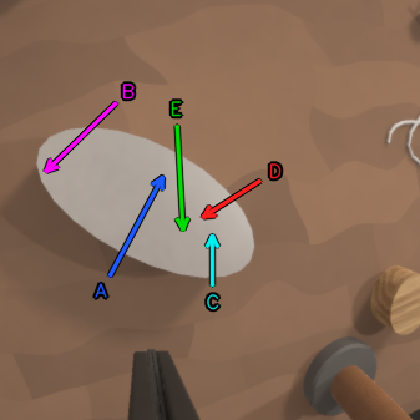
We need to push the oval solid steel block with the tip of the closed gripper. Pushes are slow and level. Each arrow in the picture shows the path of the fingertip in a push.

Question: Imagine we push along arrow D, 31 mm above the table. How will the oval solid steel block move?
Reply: It slides, and turns clockwise by about 15° (seen from above).
